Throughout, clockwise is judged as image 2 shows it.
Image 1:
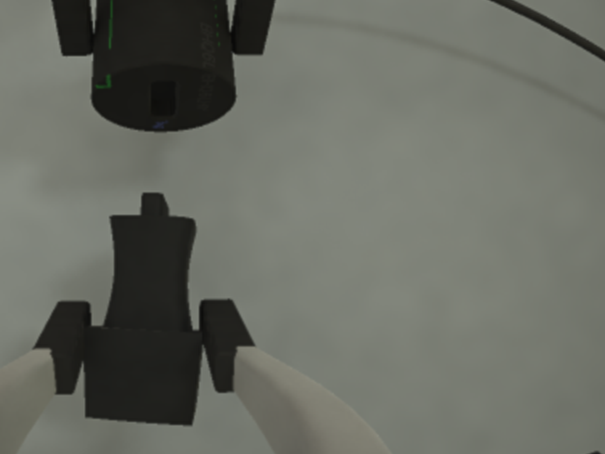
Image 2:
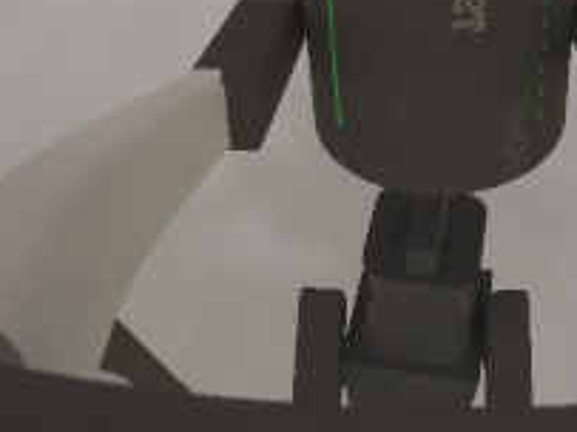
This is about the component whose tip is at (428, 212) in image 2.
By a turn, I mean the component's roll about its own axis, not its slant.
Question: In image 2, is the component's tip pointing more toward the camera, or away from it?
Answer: toward
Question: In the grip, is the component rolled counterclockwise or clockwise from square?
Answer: clockwise
